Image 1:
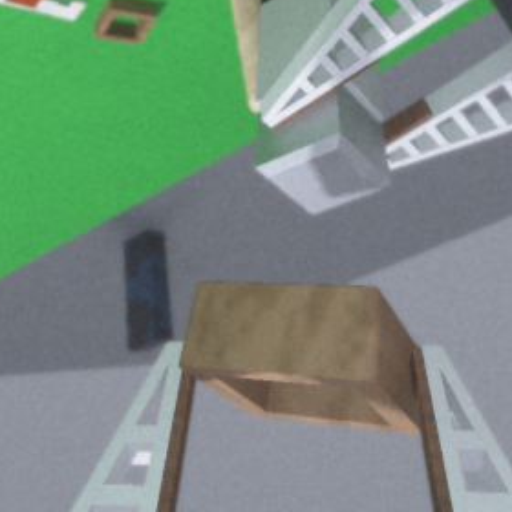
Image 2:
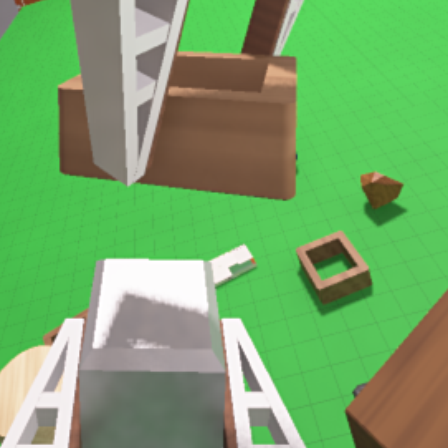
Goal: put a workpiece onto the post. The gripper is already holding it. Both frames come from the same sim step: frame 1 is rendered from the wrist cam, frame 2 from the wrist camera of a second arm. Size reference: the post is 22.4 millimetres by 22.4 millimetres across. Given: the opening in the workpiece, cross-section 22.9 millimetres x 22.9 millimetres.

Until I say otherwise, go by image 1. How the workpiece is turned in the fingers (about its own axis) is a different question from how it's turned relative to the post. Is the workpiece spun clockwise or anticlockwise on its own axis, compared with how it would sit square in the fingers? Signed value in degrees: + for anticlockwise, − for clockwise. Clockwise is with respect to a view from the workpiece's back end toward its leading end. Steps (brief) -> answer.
Across its leading end, its midline runs from x=232, y=313 to x=402, y=321
Square in the fingers, that would run from x=225, y=303 to x=404, y=332
So it's rolled about 19° anticlockwise
Answer: 19

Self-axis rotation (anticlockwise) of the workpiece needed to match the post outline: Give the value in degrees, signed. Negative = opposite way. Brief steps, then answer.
Across its leading end, its midline runs from x=232, y=313 to x=402, y=321
Matched to the post, that would run from x=243, y=321 to x=393, y=313
So it's rolled about 15° clockwise
Answer: 15

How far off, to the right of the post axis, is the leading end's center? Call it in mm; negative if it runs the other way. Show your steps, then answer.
Leading end at x=313, y=317, post at x=324, y=183
Gap along the axis ≈ 29.3 mm
Pushed straight on, it lands at x=309, y=170
Its miss has a component of 14.8 px to the left
Scale that way ≈ 4.52 px/mm
Offset = 14.8 / 4.52 = 3.3 mm
Answer: -3.3

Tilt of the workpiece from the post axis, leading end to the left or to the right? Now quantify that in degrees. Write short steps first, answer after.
Leading end at x=313, y=317
10 mm back along its center line: x=306, y=386
If it were straight, that would be at x=314, y=384
The difference has a component of 8.7 px to the left
At about 6.11 px/mm, that's 8.7 / 6.11 = 1.4 mm
Its back end leans asin(1.4 / 10) = 8° that way, so its leading end points to the right
Answer: 8° right

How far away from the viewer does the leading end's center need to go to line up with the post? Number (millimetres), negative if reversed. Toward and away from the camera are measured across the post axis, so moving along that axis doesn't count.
5.1

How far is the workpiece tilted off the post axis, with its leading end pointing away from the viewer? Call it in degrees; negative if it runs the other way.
-6
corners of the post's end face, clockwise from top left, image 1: x=267, y=177, x=337, y=148, x=380, y=189, x=312, y=214
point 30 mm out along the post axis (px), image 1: x=332, y=333
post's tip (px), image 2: x=153, y=299
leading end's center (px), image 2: x=191, y=145
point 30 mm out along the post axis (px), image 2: x=153, y=141
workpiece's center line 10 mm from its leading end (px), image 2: x=191, y=82
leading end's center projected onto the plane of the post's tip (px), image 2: x=188, y=299
